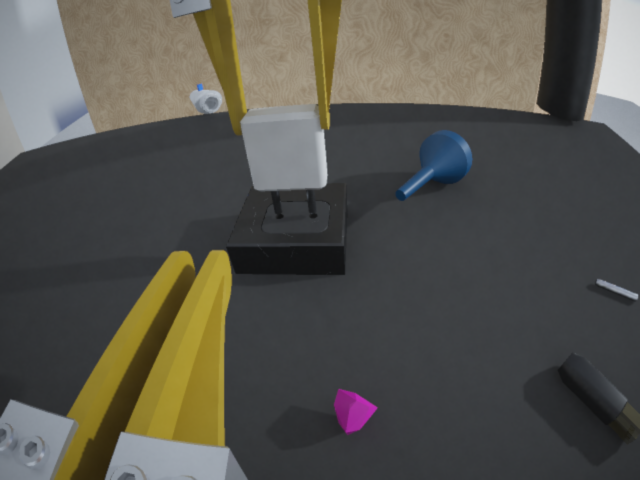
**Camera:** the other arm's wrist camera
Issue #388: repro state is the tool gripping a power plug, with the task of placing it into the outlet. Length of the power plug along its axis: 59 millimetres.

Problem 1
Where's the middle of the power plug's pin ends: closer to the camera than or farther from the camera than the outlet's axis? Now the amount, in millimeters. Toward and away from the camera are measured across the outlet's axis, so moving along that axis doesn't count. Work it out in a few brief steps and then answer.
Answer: Tip at [295, 212], outlet at [296, 216]
Gap along the axis ≈ 2.6 mm
Pushed straight in, it lands at [296, 216]
Its miss has a component of 0.0 px farther from the camera
Scale that way ≈ 1.07 px/mm
Offset = 0.0 / 1.07 = 0.0 mm
=> 0.0 mm
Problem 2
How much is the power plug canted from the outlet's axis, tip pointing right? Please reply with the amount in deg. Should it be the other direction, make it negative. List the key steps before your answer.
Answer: Tip at [295, 212]
50 mm back along its center line: [282, 127]
If it were straight, that would be at [282, 127]
The difference has a component of 0.0 px right
At about 2.13 px/mm, that's 0.0 / 2.13 = 0.0 mm
Its back end leans asin(0.0 / 50) = 0° that way
=> 0
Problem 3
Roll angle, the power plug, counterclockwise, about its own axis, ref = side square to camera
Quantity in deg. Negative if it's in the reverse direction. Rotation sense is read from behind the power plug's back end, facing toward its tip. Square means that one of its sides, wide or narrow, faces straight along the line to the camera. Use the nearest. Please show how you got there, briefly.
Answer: Across its tip, its midline runs from [275, 212] to [316, 211]
Square to the camera, that would run from [274, 215] to [316, 209]
So it's rolled about 13° clockwise
=> -13
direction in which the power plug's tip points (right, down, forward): [0.08, 0.75, 0.65]
